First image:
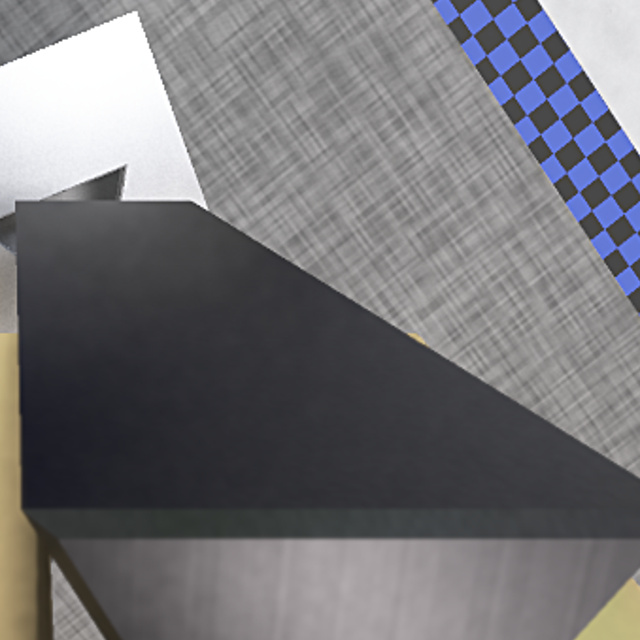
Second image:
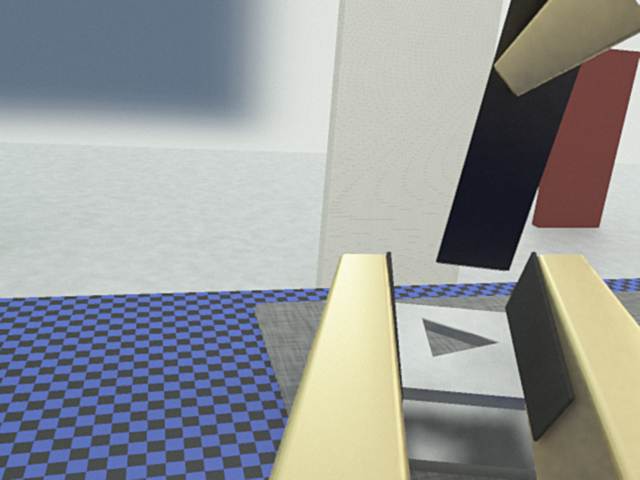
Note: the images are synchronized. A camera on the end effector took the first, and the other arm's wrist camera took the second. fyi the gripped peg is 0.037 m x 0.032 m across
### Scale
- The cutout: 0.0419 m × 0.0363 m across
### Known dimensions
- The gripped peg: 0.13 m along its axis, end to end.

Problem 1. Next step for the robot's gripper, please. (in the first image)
Tilt the gripped peg's rear end 3° right and 8° up in the image, pivoting on its tip. Twist it 22° counterclockwise, as seen from its rear end. Move the gripped peg 1.2 mm left. Then guide it straight in.
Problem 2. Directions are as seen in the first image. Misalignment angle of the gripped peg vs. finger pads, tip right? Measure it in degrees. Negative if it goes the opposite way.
0
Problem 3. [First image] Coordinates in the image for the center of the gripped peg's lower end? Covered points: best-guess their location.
(100, 248)
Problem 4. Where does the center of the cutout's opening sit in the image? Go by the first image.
(69, 238)
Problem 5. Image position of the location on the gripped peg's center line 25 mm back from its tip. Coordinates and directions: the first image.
(115, 274)
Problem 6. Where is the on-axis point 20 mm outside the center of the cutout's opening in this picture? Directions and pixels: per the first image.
(80, 242)
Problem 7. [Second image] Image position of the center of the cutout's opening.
(451, 337)
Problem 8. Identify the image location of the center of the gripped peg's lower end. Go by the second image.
(465, 258)
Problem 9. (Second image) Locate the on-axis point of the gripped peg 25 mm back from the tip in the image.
(479, 211)
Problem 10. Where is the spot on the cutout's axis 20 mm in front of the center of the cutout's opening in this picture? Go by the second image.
(457, 301)
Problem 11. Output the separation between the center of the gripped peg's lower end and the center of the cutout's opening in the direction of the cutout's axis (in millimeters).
42.9
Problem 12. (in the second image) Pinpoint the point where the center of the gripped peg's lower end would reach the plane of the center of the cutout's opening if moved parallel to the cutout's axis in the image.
(452, 337)
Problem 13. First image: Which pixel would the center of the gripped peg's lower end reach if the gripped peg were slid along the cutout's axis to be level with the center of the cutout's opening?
(73, 238)
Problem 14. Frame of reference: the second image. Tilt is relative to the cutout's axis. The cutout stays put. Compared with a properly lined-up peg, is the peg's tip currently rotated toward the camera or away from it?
The tip is rotated 5° away from the camera.
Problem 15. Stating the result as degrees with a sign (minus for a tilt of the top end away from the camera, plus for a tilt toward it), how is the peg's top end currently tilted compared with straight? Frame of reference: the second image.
+5°
